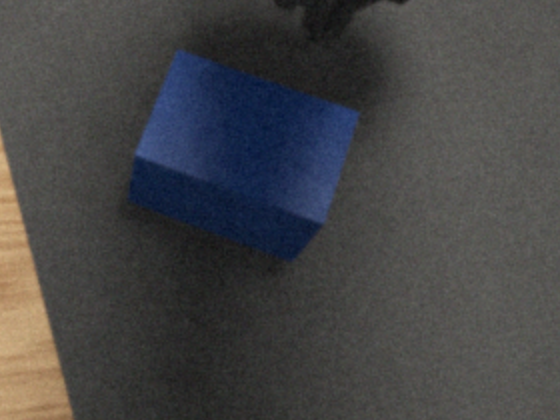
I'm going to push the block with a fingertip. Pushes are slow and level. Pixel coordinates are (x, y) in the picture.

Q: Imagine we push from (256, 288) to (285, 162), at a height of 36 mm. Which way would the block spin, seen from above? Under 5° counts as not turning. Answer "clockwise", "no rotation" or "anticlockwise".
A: anticlockwise
